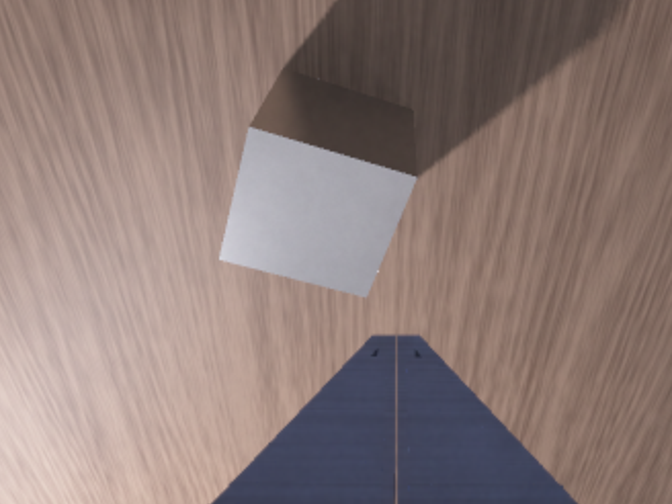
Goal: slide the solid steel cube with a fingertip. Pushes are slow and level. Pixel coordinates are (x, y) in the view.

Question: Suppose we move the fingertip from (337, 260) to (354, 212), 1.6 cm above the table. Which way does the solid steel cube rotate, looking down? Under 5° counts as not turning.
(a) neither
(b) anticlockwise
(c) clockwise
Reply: b

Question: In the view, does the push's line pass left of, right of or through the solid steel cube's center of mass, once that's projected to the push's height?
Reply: Right of it

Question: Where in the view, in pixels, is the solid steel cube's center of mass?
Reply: (323, 178)
